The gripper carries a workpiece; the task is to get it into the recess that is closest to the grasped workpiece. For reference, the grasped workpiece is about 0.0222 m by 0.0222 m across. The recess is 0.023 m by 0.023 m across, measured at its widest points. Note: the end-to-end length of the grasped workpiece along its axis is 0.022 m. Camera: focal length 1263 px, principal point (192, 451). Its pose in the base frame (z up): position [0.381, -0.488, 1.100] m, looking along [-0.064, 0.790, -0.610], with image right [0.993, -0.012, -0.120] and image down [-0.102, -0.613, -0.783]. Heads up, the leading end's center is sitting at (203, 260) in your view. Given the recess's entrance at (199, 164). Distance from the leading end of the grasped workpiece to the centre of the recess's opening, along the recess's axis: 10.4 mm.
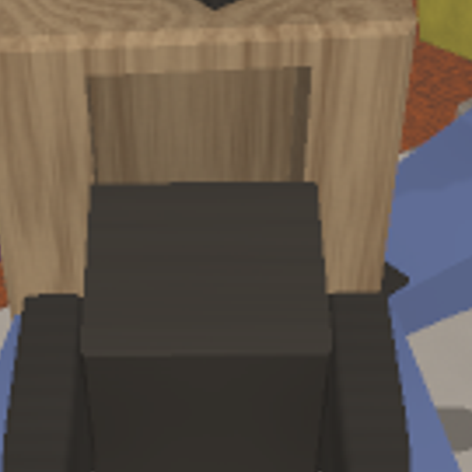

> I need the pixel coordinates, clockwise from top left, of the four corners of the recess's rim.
(84, 76), (312, 66), (299, 241), (100, 251)
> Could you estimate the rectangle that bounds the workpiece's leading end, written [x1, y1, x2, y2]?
[90, 178, 316, 333]
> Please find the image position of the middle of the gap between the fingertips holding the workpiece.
(205, 364)
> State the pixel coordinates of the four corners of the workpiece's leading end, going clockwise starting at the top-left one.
(90, 180), (316, 178), (302, 330), (104, 333)
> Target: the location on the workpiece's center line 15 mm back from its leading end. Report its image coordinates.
(205, 369)
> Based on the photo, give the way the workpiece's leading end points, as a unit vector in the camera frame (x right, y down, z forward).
[-0.01, -0.80, 0.60]
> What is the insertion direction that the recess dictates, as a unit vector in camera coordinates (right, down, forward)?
[-0.06, -0.76, 0.65]
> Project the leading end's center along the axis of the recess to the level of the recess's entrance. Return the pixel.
(197, 198)
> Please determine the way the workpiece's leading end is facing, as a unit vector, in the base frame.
[0.04, 0.96, 0.26]
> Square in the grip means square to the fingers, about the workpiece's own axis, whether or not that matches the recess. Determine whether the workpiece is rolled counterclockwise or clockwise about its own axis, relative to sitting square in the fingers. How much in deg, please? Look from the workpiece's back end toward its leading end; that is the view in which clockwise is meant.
0°
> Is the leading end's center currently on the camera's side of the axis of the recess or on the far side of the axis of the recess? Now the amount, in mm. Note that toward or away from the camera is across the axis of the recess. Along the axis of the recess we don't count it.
4.6 mm to the far side
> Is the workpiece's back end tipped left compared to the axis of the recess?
yes
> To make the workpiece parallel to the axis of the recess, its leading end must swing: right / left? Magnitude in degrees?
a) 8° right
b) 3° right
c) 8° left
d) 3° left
d
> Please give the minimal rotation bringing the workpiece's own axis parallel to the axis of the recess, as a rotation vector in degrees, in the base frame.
[-3, -1, 3]
